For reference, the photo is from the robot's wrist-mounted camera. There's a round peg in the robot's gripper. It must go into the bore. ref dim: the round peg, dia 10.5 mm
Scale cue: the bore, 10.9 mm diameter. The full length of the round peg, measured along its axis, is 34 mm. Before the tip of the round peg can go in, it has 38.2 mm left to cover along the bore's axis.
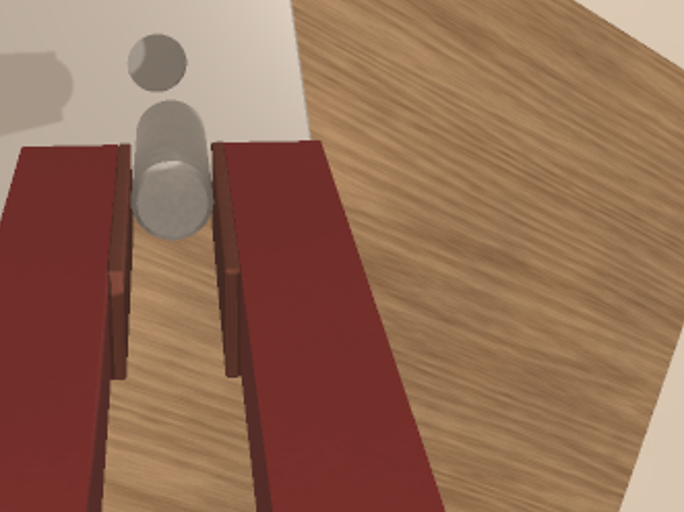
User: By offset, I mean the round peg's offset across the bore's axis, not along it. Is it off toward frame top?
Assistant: No

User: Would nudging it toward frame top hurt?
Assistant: No

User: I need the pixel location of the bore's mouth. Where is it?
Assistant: (157, 63)

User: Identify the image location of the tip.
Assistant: (170, 132)

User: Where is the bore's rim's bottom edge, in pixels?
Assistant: (157, 92)

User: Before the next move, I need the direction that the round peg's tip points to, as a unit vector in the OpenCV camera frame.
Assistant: [0.00, -0.18, 0.98]

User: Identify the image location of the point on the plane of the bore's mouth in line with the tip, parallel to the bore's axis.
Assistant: (156, 80)

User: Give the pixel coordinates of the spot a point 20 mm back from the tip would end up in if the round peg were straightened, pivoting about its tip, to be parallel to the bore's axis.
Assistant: (180, 168)

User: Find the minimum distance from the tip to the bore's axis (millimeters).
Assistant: 3.3
